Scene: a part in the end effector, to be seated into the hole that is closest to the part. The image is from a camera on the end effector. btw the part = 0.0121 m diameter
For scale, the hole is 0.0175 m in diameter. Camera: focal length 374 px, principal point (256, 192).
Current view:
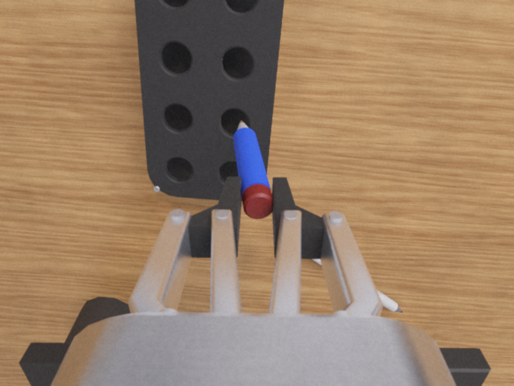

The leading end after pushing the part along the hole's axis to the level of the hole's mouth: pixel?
(242, 115)
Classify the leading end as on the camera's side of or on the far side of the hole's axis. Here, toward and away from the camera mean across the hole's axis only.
camera's side
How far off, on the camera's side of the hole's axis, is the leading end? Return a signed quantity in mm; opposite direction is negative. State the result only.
5.8
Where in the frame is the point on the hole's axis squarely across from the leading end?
(232, 129)
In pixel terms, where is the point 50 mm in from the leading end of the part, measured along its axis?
(249, 162)
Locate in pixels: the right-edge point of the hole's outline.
(248, 126)
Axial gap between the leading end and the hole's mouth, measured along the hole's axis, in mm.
10.5 mm
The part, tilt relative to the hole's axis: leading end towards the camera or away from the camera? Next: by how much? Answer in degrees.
towards, 2°
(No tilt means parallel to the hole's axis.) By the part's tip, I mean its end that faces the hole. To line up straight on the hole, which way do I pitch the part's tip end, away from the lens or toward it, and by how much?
Away from the lens, 2°
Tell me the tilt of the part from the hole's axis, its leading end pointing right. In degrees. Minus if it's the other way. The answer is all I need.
-8
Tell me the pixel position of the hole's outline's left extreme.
(220, 120)
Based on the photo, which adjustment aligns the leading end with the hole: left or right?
left
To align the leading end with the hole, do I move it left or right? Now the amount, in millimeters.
left, 3.7 mm
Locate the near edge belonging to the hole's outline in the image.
(237, 109)
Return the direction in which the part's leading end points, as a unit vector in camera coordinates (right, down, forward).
[-0.11, -0.54, 0.84]
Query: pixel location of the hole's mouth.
(234, 123)
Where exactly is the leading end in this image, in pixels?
(241, 121)
